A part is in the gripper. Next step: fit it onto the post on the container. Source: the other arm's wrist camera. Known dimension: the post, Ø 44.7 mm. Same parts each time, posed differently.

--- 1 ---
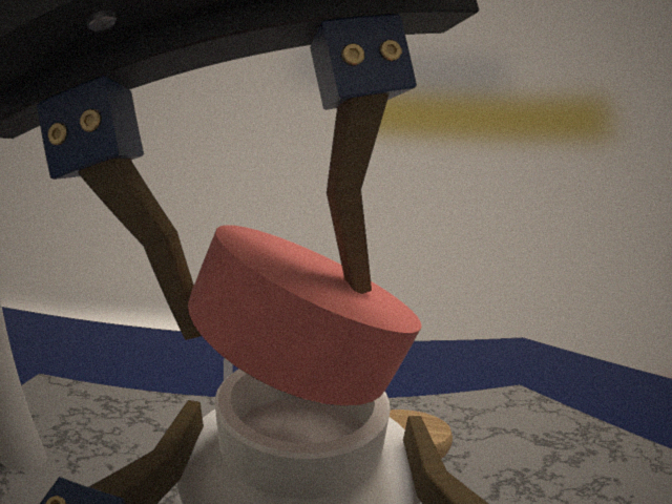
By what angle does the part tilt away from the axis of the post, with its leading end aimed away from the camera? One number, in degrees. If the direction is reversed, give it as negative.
-3
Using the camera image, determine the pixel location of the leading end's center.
(290, 337)
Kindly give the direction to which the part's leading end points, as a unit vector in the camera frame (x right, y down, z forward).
[-0.43, 0.89, 0.13]

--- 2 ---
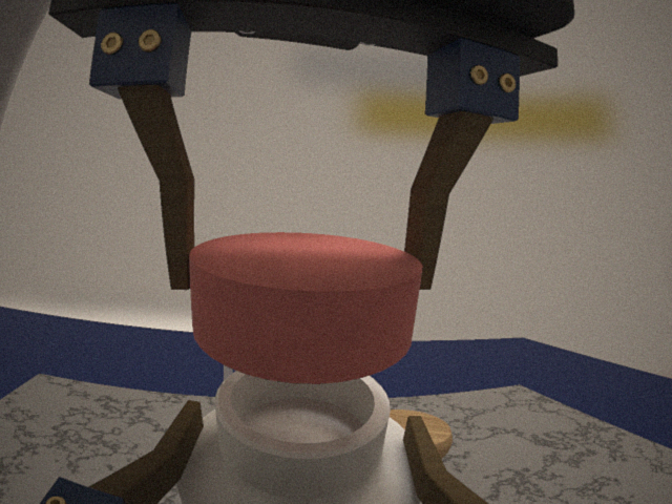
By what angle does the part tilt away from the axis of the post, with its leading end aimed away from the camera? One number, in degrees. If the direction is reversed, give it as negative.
0
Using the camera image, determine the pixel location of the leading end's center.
(302, 325)
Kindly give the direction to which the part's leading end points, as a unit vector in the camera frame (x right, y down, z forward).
[-0.07, 0.97, 0.22]

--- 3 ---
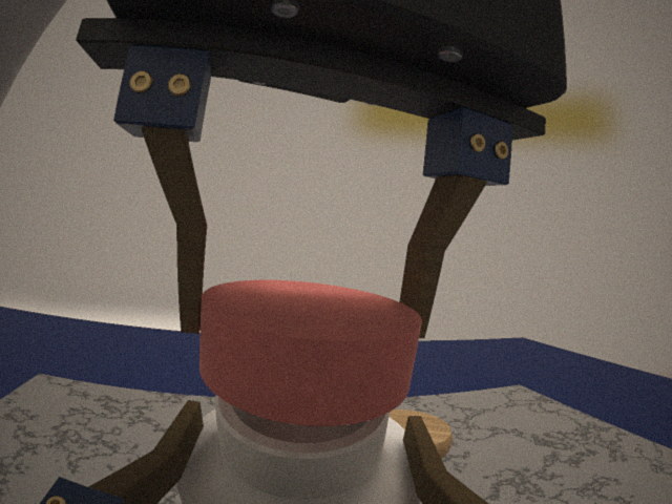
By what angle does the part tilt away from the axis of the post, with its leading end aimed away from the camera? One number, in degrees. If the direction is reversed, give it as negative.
-7
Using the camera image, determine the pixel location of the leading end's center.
(304, 370)
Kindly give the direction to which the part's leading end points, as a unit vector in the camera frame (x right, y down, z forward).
[-0.12, 0.99, 0.10]

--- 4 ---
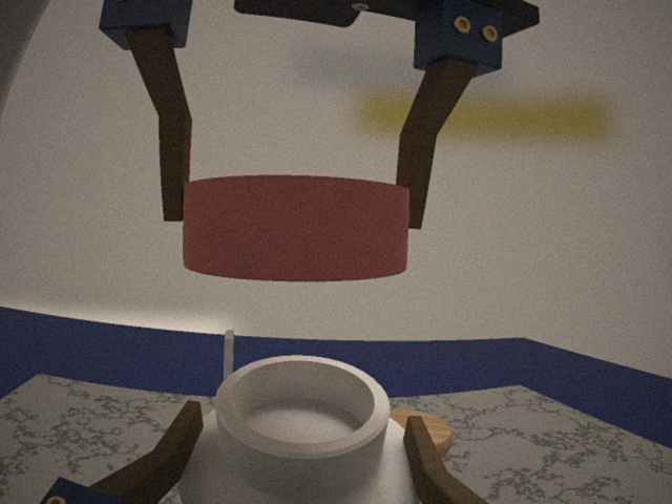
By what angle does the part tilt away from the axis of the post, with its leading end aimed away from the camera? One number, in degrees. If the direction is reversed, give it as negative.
-8
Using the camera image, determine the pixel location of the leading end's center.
(295, 264)
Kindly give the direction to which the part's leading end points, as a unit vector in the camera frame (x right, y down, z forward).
[-0.03, 1.00, 0.08]

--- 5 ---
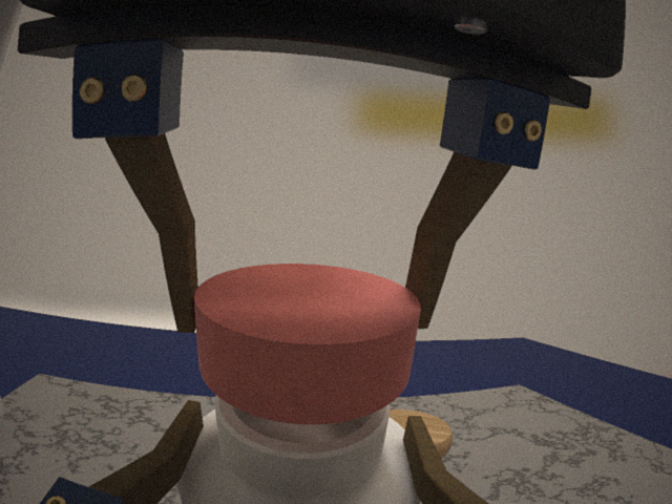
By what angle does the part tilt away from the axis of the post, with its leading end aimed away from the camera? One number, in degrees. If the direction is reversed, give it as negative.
0
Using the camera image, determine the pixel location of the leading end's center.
(304, 359)
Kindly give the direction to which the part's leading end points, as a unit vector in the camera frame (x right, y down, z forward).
[-0.07, 0.97, 0.22]

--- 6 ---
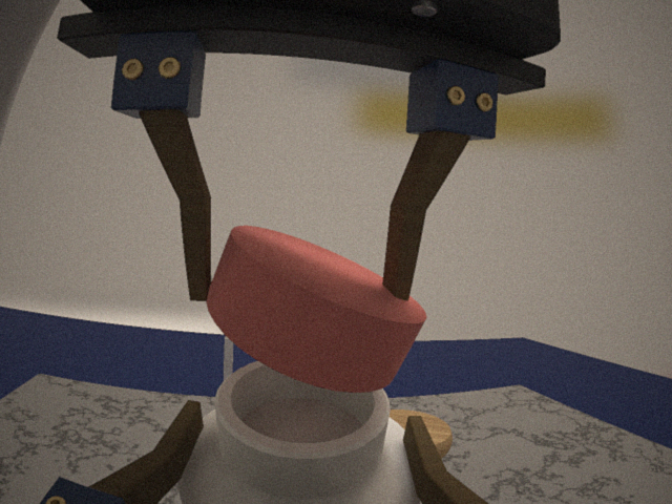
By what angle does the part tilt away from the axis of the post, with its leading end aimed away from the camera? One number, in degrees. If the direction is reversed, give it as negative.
-2
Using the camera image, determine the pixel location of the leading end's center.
(303, 330)
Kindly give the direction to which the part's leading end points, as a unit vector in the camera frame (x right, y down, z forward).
[-0.41, 0.90, 0.15]

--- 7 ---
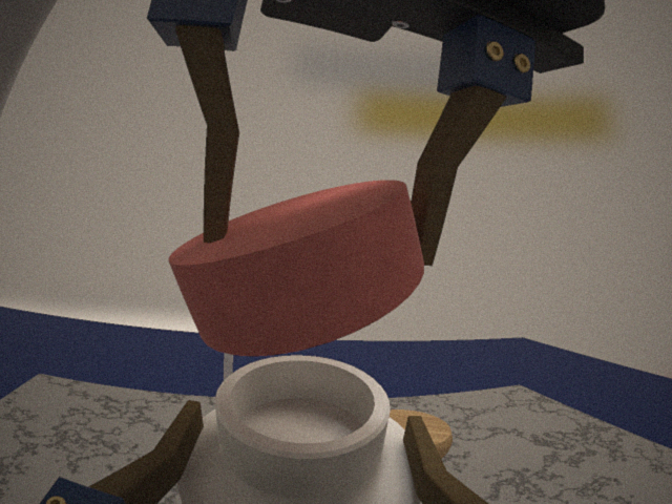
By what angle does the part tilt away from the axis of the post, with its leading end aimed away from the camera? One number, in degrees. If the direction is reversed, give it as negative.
3
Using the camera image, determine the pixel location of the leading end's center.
(308, 289)
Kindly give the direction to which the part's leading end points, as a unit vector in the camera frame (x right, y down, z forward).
[0.27, 0.92, 0.28]

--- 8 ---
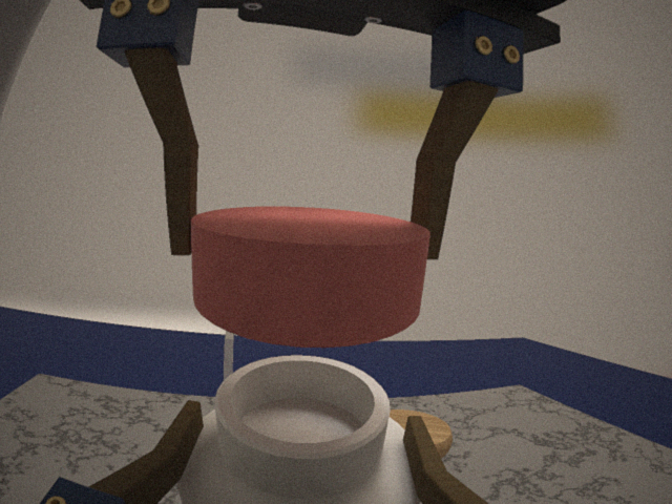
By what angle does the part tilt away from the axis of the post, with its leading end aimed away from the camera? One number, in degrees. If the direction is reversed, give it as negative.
0
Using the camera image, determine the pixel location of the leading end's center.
(307, 295)
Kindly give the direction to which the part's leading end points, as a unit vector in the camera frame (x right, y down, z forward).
[-0.07, 0.97, 0.22]
